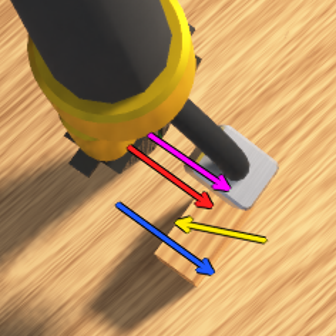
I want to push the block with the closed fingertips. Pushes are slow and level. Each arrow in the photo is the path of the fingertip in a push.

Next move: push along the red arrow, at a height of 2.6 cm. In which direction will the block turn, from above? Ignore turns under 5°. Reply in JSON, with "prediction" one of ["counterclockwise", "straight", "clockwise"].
{"prediction": "clockwise"}
